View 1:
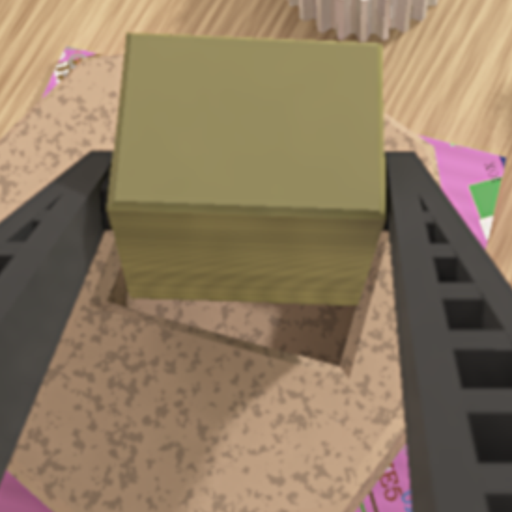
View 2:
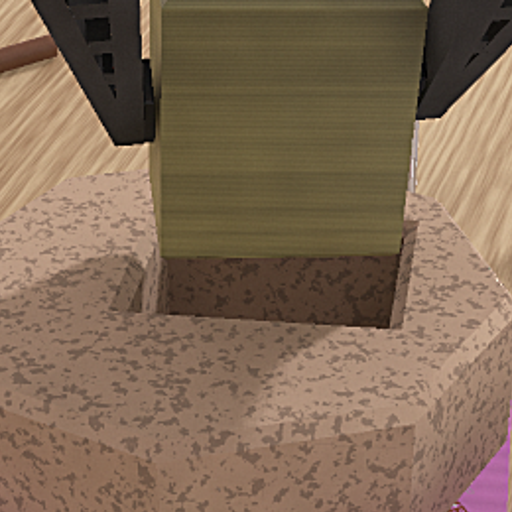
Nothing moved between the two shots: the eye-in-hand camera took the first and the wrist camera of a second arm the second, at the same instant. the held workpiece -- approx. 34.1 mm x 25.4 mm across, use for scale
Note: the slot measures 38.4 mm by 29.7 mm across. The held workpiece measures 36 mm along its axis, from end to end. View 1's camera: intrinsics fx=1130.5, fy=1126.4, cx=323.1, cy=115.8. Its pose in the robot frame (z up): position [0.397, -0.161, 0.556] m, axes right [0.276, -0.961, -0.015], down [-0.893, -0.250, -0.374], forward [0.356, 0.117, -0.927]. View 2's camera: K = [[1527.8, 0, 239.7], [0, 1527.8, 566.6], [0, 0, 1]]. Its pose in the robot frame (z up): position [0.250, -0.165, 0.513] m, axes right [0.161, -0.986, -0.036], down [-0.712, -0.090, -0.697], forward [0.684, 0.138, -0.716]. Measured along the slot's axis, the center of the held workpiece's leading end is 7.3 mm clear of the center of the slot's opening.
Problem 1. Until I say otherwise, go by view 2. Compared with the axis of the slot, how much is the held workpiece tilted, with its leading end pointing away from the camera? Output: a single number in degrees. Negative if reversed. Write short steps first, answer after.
If it were straight, the held workpiece would be seen about 63° from end-on
It's seen about 63° from end-on
Its rear end leans 63 - 63 = 0°
So: 0
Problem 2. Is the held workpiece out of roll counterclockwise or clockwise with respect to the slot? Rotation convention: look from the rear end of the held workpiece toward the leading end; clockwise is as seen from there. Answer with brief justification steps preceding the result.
Across its leading end, its midline runs from (160, 220) to (377, 216)
Matched to the slot, that would run from (162, 206) to (378, 230)
So it's rolled about 15° counterclockwise
So: Counterclockwise
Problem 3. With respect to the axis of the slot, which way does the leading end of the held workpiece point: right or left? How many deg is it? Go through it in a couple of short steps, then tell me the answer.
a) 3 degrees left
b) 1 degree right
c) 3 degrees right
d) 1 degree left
Leading end at (269, 218)
30 mm back along its center line: (281, 15)
If it were straight, that would be at (268, 14)
The difference has a component of 12.7 px right
At about 7.4 px/mm, that's 12.7 / 7.4 = 1.7 mm
Its rear end leans asin(1.7 / 30) = 3° that way, so its leading end points left
So: a
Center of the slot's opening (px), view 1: (249, 244)
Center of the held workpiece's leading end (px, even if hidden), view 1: (248, 225)
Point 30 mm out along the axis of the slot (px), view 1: (240, 163)
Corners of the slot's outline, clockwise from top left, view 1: (167, 136), (387, 193), (340, 363), (104, 297)
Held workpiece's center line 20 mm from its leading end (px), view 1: (249, 172)
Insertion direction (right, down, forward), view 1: [-0.02, 0.47, 0.88]
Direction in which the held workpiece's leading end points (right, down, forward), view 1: [-0.07, 0.46, 0.89]
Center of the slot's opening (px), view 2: (269, 263)
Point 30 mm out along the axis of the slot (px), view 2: (268, 68)
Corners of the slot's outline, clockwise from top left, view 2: (164, 211), (404, 225), (389, 321), (124, 304)
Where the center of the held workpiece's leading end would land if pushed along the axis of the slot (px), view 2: (270, 262)
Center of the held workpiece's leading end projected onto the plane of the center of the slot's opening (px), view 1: (250, 242)
